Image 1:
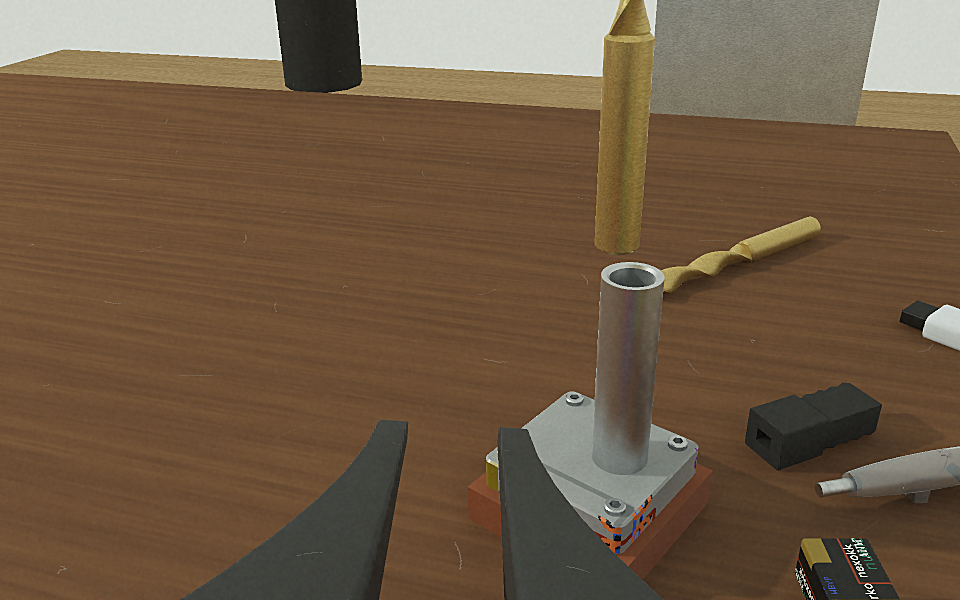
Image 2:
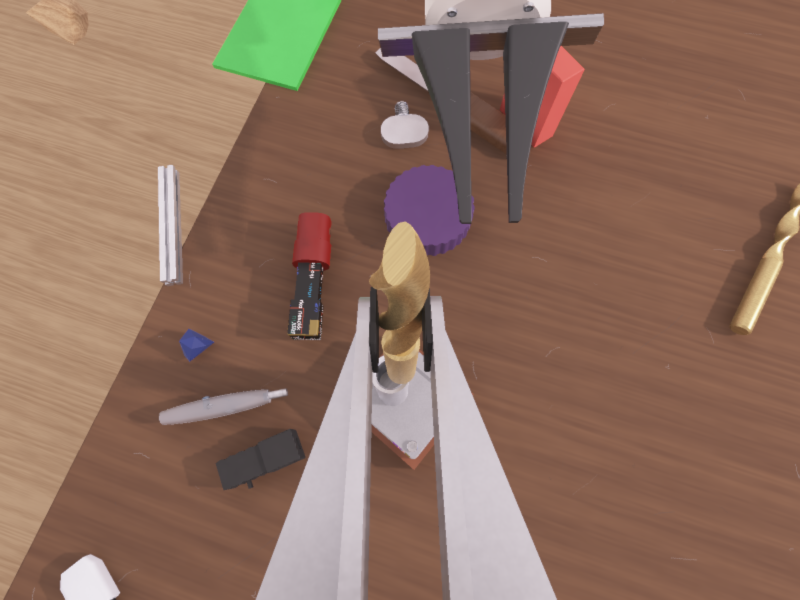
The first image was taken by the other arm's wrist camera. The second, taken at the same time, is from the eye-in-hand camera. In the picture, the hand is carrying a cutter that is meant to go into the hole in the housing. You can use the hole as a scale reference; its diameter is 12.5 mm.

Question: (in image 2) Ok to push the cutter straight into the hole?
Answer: No. Move the cutter 0.48 cm to the left. Then slide it straight in.
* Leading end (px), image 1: (616, 247)
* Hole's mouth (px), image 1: (632, 275)
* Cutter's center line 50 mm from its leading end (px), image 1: (628, 54)
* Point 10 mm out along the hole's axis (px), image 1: (635, 241)
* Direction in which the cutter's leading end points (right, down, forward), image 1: [0.02, 0.88, 0.47]
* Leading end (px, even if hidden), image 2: (401, 370)
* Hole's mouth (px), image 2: (390, 373)
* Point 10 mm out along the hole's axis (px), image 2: (389, 370)
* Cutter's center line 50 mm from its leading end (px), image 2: (400, 344)
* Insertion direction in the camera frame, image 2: [0.01, 0.30, 0.95]
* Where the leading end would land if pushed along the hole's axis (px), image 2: (401, 373)
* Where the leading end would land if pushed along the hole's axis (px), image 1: (614, 276)
